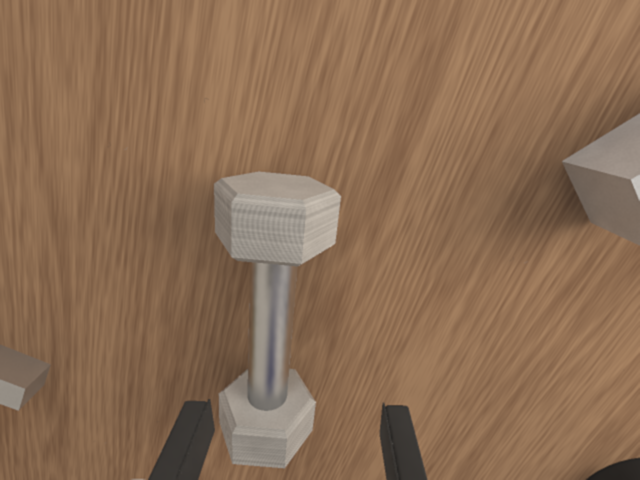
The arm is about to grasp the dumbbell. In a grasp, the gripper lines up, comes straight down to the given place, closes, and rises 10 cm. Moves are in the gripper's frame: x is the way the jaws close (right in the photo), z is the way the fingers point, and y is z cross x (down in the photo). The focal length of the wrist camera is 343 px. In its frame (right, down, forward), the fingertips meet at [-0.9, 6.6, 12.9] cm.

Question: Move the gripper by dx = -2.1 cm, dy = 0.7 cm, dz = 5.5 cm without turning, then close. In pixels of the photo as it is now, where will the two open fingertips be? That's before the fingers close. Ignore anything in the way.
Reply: [208, 336] and [326, 338]

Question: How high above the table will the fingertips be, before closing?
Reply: 3.4 cm

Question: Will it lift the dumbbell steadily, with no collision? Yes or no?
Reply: No

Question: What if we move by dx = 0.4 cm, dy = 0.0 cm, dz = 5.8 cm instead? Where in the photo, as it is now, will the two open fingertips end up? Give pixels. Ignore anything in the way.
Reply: [254, 322] and [372, 324]

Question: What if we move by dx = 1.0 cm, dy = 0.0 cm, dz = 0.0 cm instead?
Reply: [239, 415] and [407, 419]

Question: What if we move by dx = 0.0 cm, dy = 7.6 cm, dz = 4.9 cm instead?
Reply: [252, 438] and [359, 440]

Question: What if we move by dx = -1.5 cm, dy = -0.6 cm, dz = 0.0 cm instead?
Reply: [169, 401] and [339, 404]

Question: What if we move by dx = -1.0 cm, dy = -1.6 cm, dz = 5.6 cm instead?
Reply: [224, 297] and [348, 299]

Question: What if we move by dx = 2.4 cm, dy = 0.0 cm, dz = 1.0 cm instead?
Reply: [279, 394] and [436, 398]

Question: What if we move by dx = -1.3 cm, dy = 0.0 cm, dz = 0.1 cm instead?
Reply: [178, 412] and [344, 416]

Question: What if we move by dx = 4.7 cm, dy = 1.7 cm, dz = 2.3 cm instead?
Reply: [336, 400] and [475, 403]
